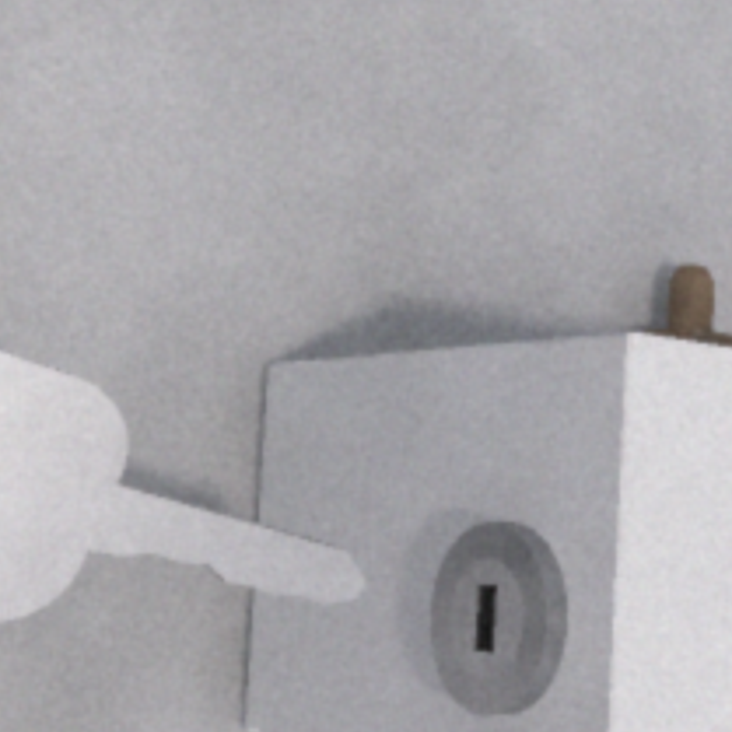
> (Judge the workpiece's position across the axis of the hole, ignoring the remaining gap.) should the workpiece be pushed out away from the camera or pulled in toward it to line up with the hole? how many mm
pulled in toward the camera, 6.4 mm
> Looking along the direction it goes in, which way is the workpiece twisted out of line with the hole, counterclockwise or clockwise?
It's twisted 11.5° clockwise out of line.
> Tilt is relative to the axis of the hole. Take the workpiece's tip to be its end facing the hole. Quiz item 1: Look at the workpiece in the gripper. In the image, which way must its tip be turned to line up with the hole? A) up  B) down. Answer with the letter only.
A
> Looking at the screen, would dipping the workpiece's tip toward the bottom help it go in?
No
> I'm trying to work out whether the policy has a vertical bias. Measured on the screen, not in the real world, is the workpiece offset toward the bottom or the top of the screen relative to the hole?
Top
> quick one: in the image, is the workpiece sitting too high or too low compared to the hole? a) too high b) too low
a
